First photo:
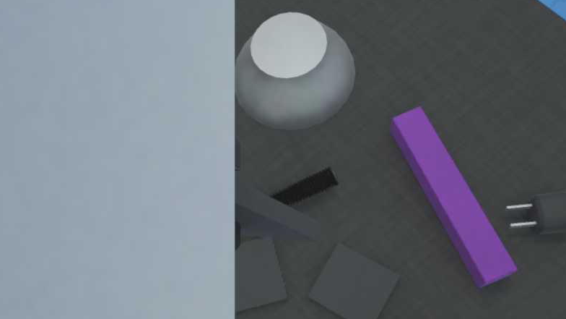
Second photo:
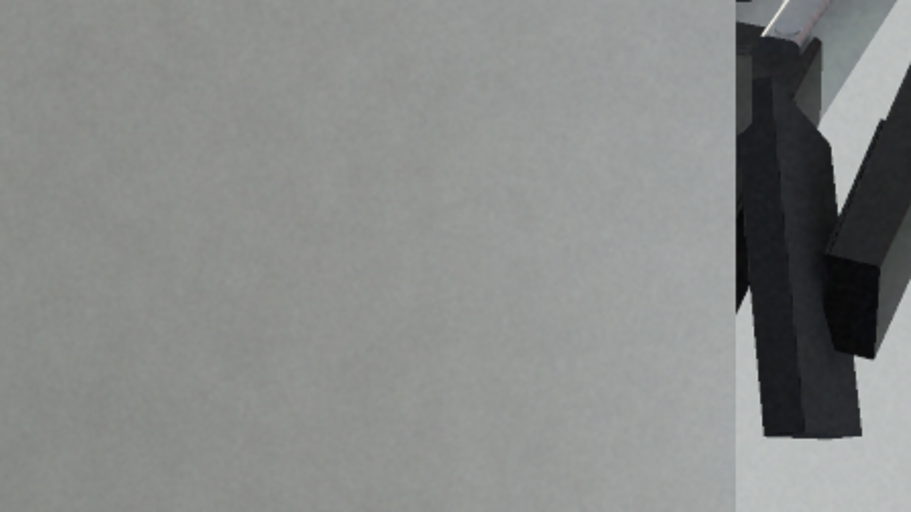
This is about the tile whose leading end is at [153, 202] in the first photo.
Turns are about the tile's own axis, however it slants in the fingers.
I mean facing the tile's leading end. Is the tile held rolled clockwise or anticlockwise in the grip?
Anticlockwise
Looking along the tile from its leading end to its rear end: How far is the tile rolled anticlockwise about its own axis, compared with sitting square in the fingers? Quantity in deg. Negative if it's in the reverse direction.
20
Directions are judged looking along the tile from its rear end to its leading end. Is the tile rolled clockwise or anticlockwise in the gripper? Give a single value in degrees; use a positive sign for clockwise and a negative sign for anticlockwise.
20
